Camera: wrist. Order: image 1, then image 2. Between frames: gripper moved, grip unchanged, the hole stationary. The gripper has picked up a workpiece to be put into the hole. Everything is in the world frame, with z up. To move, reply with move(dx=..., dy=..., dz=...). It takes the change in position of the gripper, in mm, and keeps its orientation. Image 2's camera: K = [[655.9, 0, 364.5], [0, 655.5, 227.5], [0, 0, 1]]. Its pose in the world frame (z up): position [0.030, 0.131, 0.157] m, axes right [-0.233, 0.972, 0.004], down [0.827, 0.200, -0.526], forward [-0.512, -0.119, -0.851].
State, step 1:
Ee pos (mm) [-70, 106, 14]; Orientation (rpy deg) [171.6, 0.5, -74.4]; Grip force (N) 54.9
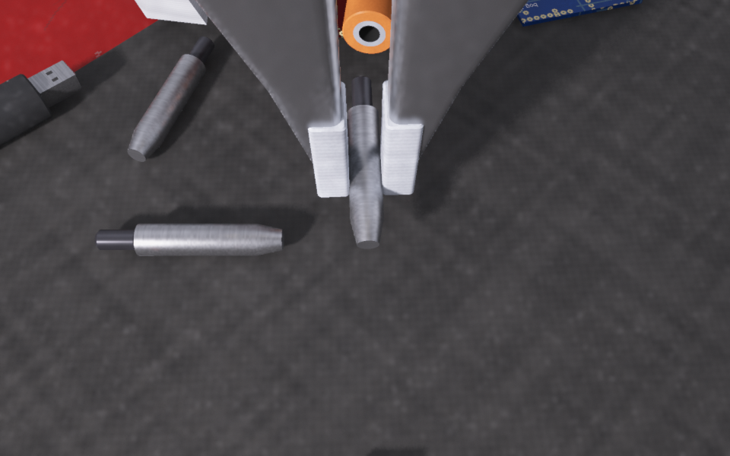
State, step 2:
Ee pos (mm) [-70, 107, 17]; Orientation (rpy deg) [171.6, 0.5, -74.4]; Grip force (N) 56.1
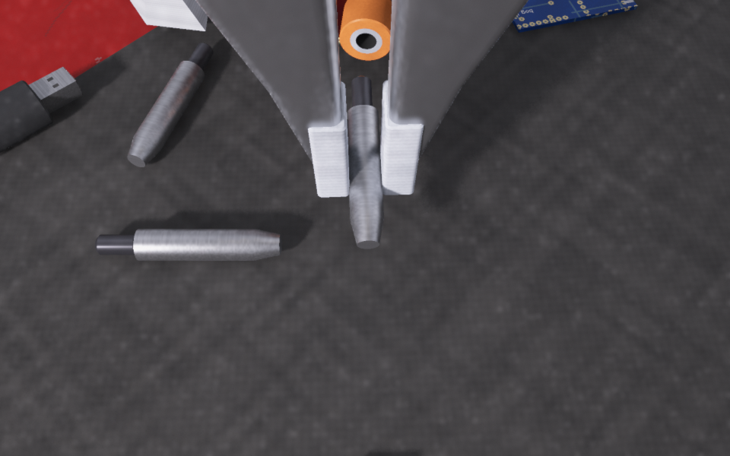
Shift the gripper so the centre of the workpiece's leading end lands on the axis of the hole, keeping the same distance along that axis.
move(dx=0, dy=0, dz=1)

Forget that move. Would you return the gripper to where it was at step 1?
move(dx=0, dy=-1, dz=-3)

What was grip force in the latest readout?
56.1 N
